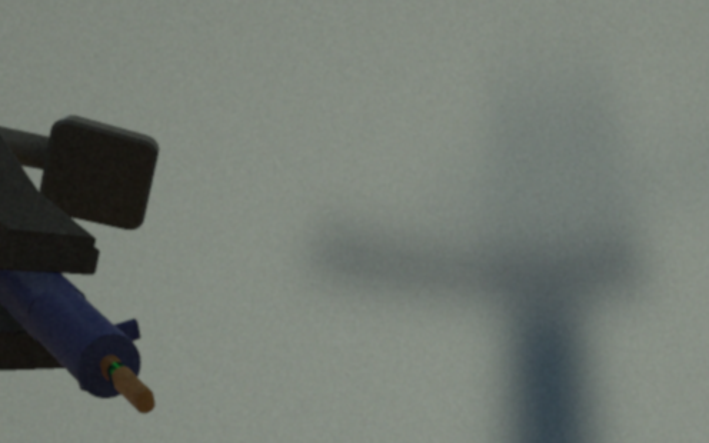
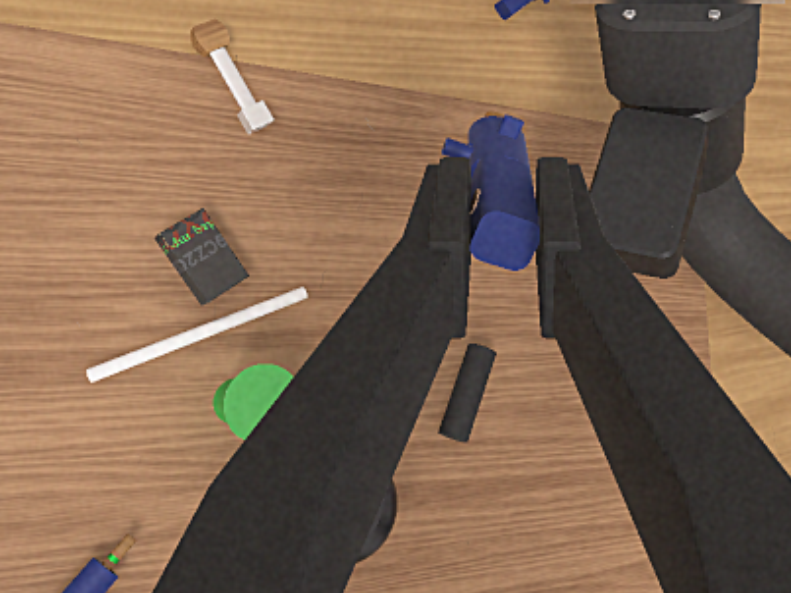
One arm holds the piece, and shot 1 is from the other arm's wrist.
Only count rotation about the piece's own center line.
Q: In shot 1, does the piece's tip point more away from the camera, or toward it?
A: Toward
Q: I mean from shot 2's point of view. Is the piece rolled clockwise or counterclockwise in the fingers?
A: Clockwise
